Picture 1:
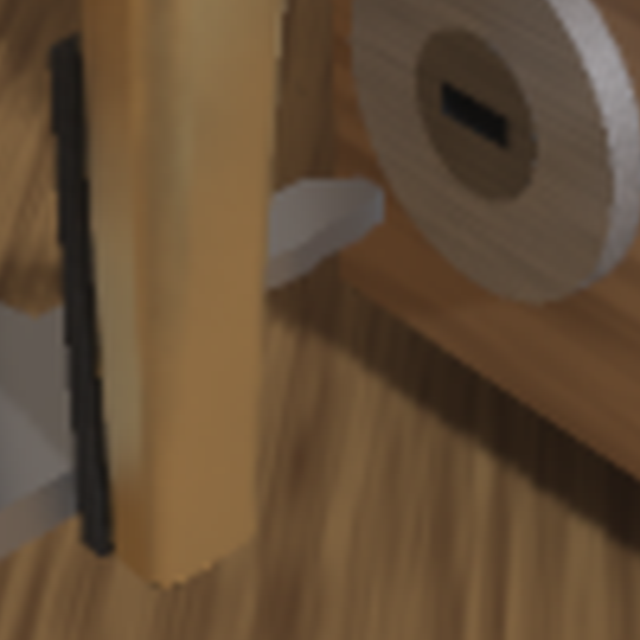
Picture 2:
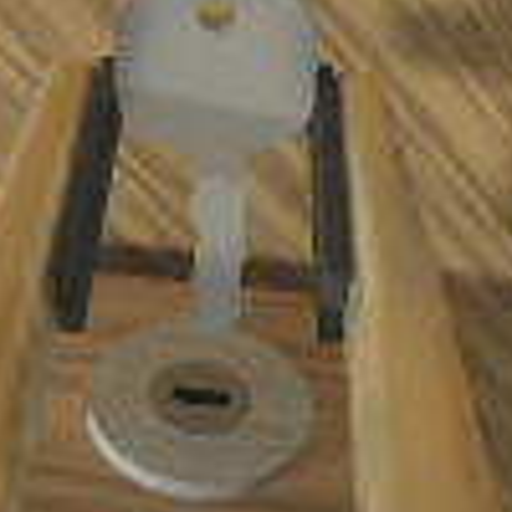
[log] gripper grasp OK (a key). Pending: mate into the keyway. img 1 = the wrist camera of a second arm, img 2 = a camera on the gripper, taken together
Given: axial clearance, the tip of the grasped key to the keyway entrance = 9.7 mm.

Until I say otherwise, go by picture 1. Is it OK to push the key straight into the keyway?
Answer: No. Tilt the key's rear end 3° toward the top of the picture and 6° further from the camera, pivoting on its tip. Shift the key 2.4 mm toward the top of the picture and 1.8 mm nearer to the camera. Then push it straight in.
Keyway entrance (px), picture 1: x=475, y=115
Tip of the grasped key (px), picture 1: x=371, y=198
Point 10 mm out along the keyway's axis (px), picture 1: x=366, y=163
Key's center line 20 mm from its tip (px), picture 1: x=158, y=312
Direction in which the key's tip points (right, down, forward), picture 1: [0.58, -0.34, 0.74]
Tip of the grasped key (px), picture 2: x=209, y=326
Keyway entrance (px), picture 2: x=200, y=397
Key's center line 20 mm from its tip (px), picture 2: x=212, y=198
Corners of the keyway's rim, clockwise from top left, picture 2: x=171, y=386, x=229, y=392, x=229, y=407, x=170, y=402
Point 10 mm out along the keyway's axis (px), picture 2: x=210, y=341
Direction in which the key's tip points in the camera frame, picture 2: [-0.04, 0.81, 0.58]
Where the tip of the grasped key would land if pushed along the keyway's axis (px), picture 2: x=200, y=380
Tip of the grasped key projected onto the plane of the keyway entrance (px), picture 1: x=475, y=152
